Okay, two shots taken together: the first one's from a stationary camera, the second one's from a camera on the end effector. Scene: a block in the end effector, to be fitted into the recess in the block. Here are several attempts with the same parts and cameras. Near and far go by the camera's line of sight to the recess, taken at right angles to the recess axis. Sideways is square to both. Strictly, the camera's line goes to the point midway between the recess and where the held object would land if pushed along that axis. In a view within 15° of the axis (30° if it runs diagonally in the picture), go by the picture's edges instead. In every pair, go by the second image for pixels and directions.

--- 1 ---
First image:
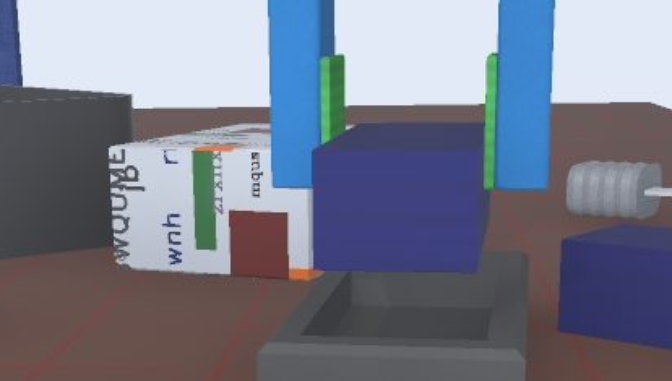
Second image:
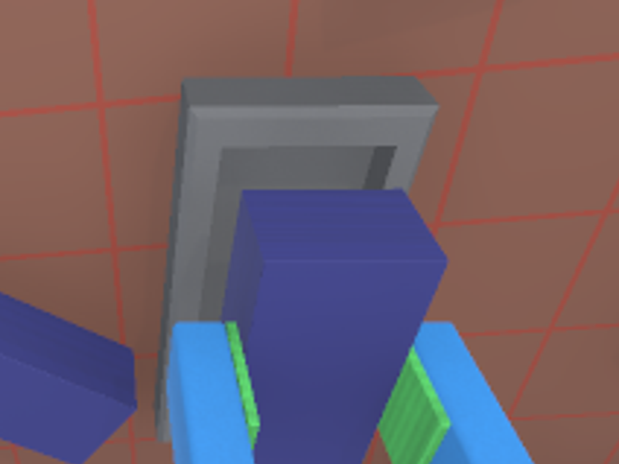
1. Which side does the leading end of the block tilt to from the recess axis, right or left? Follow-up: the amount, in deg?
0°

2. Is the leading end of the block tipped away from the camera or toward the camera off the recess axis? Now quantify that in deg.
0°

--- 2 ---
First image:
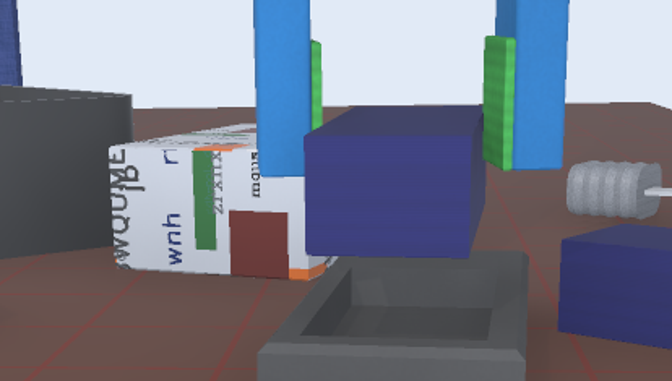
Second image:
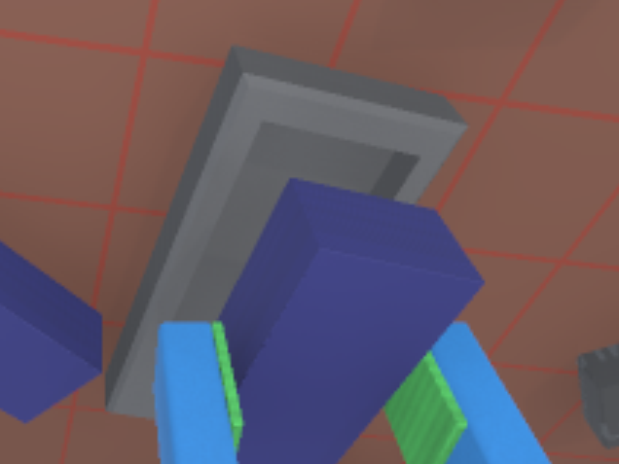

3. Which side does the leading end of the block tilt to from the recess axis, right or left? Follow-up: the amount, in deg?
1° left

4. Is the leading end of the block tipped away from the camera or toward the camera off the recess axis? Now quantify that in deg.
1° away

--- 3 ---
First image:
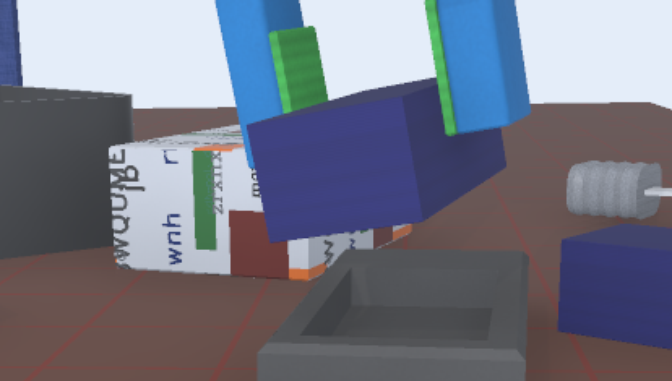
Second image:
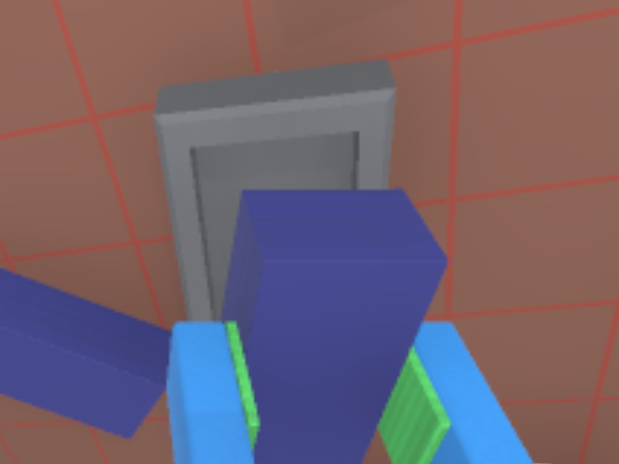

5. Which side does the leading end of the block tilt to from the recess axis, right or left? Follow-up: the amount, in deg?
10° left

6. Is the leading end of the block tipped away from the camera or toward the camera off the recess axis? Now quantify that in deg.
0°

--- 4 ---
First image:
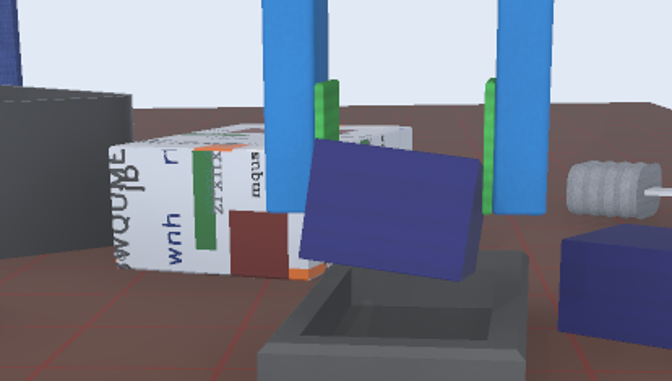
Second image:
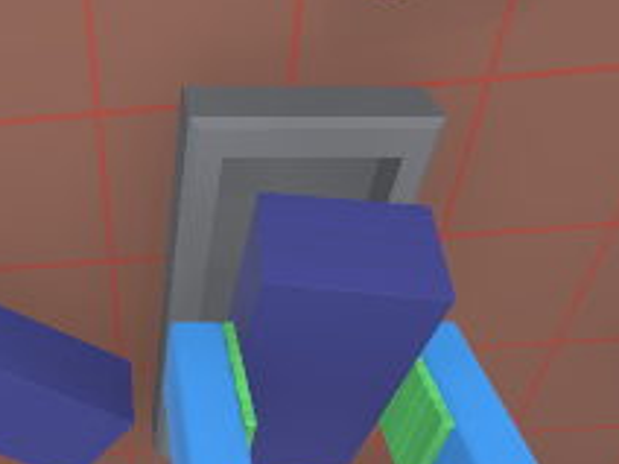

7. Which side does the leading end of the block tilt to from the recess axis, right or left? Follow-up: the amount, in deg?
10° right

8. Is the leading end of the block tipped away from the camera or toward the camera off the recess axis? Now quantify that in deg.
6° toward

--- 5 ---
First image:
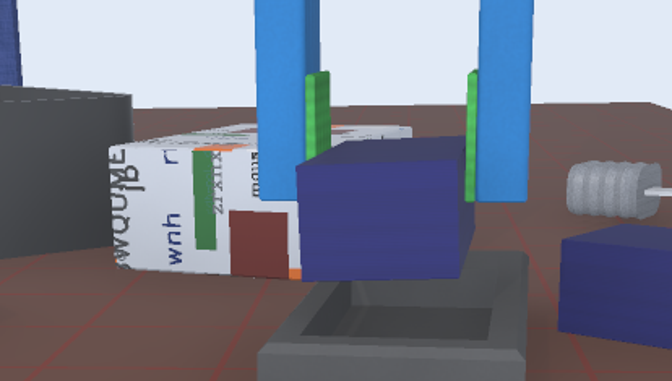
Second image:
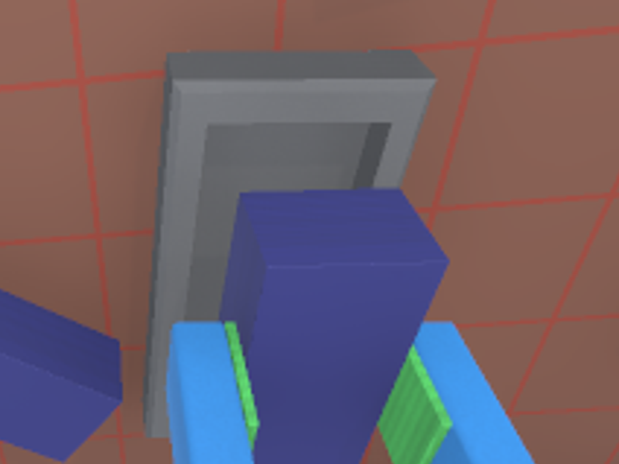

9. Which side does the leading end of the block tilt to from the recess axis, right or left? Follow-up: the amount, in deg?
2° left

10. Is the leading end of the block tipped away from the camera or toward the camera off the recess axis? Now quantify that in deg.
2° toward

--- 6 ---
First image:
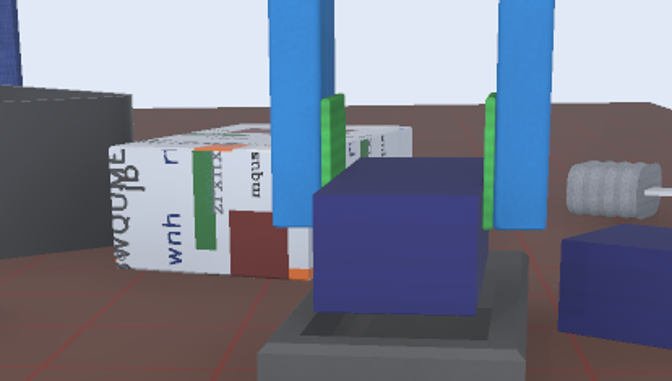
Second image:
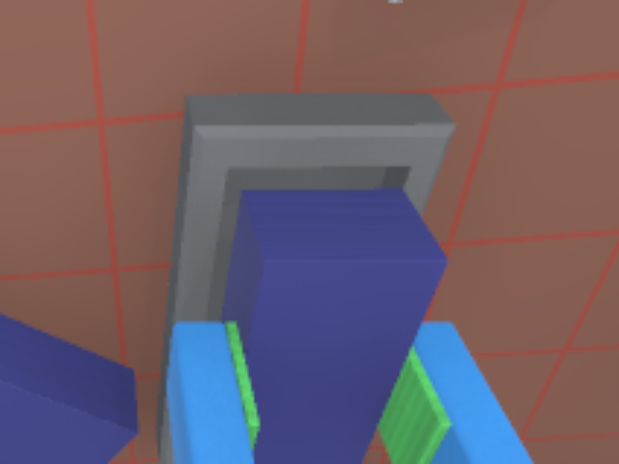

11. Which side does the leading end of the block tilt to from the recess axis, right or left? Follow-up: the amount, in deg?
0°

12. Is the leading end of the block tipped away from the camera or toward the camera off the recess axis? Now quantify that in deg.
0°
